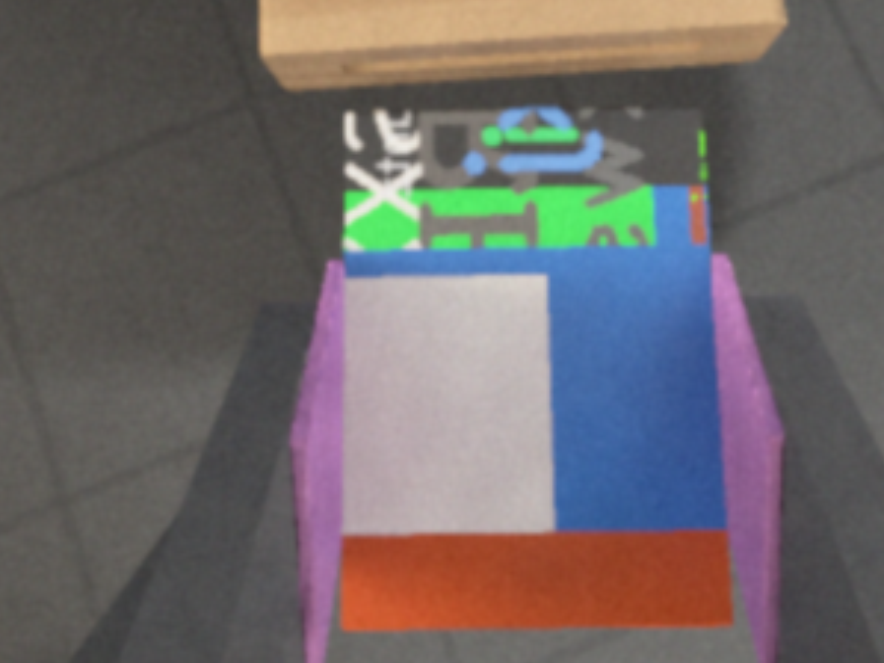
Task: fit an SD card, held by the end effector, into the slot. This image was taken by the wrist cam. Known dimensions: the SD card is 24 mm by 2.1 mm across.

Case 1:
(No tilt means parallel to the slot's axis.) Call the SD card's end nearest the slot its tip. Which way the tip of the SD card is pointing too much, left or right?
It points too much to the right.
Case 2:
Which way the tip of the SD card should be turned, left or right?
It should be turned to the left.
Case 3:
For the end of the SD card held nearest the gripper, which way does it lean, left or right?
left
